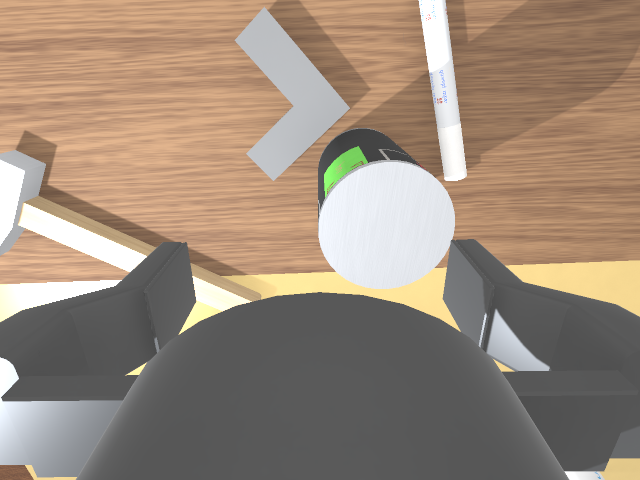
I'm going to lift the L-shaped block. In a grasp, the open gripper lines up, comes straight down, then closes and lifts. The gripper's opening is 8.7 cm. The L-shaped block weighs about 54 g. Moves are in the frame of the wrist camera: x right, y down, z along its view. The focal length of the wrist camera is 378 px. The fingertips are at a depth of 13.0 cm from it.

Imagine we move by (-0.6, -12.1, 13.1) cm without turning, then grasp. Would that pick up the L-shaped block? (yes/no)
yes
